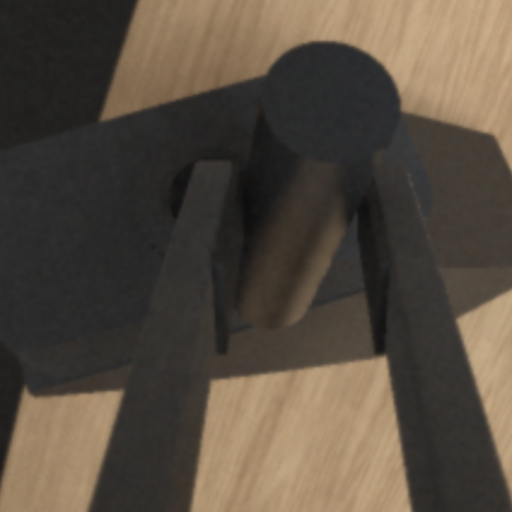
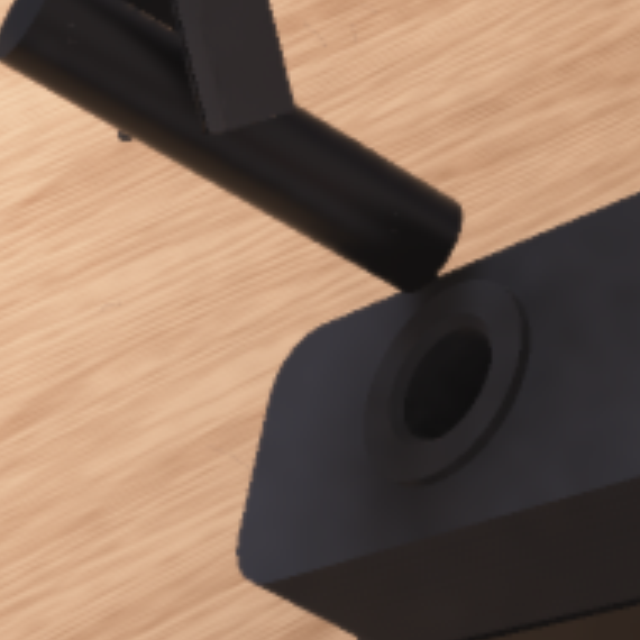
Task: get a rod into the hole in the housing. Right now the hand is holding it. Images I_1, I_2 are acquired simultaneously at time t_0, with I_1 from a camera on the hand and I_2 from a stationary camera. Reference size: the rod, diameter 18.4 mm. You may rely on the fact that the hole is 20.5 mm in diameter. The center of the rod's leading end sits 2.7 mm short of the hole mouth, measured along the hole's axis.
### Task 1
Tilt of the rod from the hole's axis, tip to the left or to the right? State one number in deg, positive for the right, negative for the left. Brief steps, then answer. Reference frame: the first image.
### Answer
Tip at (270, 288)
50 mm back along its center line: (300, 197)
If it were straight, that would be at (269, 200)
The difference has a component of 30.7 px to the right
At about 6.15 px/mm, that's 30.7 / 6.15 = 5.0 mm
Its tail end leans asin(5.0 / 50) = 6° that way, so its tip points to the left
So: -6

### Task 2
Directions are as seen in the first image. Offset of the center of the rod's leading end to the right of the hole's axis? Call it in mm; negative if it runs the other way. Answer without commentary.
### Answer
10.9

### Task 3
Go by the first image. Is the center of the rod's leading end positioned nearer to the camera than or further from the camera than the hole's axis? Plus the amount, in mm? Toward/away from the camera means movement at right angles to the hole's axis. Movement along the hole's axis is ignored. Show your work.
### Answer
The first image: tip at (270, 288), hole at (211, 193)
The second image: tip at (428, 245), hole at (439, 378)
Let g be the gap along the axis, d the offset away from the first image's camera, and s the offset to the right in the first image
s ≈ 10.9 mm
In the first image it looks -22.5 mm out along the axis: 0.4 g + 0.92 d - 0.07 s = -22.5
In the second image it looks 13.5 mm out along the axis: 0.83 g - 0.23 d + 0.51 s = 13.5
Solving: g = 2.7 mm, d = -24.8 mm
So: Nearer, 24.8 mm

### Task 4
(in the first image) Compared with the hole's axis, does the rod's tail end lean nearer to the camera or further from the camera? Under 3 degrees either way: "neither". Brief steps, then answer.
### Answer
Tip at (270, 288)
50 mm back along its center line: (300, 197)
If it were straight, that would be at (269, 200)
The difference has a component of 0.5 px further from the camera
At about 5.7 px/mm, that's 0.5 / 5.7 = 0.1 mm
Its tail end leans asin(0.1 / 50) = 0° that way
So: neither
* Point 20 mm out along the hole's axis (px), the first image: (204, 156)
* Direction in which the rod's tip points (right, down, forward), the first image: [-0.13, 0.46, 0.88]
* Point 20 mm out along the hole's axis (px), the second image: (350, 323)
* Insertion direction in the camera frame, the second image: [0.74, 0.49, 0.46]
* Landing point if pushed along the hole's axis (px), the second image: (439, 253)
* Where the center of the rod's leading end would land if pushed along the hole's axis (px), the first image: (270, 291)
